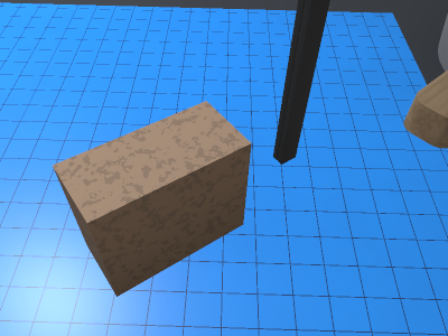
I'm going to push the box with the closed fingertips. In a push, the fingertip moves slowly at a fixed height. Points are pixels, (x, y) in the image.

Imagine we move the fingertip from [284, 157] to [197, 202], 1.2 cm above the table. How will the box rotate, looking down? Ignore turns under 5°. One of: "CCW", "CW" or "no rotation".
no rotation
